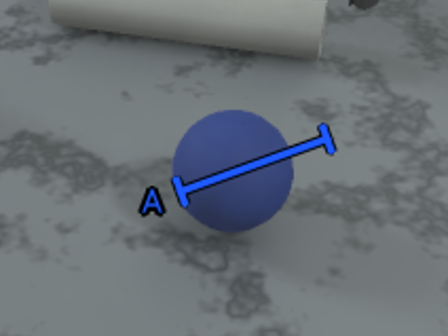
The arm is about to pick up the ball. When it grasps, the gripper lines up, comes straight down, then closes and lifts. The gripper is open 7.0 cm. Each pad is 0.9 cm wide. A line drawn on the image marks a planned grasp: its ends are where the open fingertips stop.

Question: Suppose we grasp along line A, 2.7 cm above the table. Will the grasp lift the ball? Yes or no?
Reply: Yes
